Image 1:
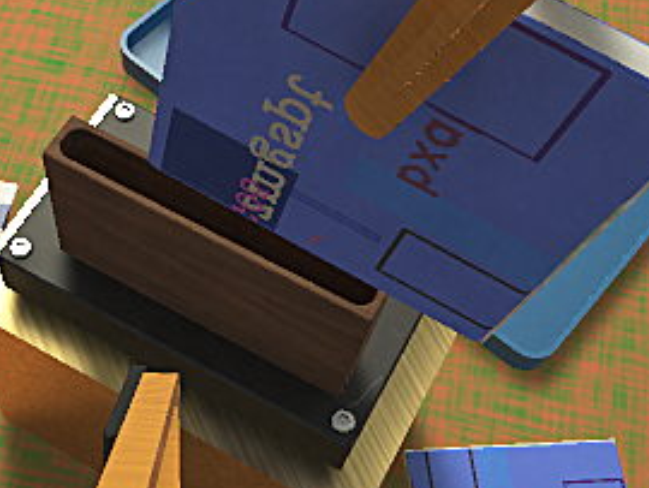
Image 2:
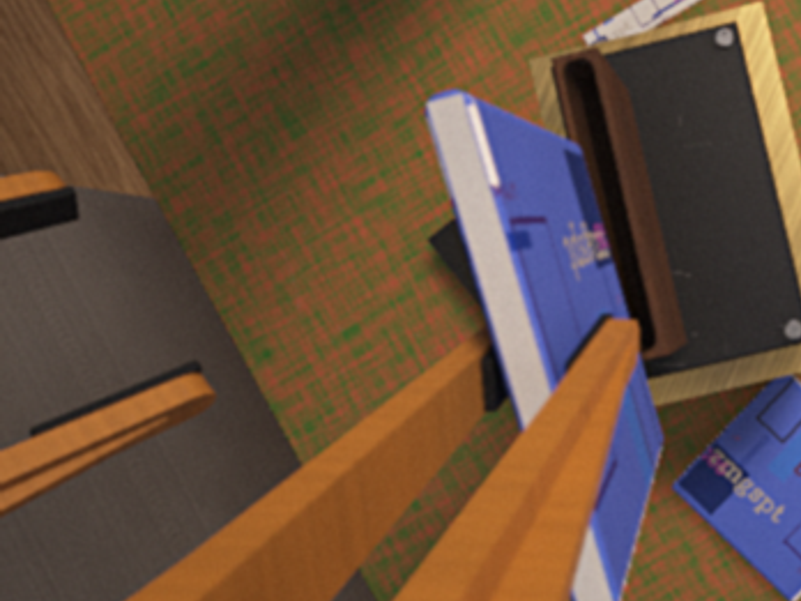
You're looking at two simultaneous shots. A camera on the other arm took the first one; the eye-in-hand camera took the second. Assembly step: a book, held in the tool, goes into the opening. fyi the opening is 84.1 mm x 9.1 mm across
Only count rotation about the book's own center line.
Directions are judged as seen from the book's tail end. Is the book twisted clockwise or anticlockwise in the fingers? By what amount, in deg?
17° anticlockwise
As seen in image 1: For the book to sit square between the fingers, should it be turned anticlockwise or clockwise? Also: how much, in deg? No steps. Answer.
17° clockwise
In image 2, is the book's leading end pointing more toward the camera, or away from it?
Away
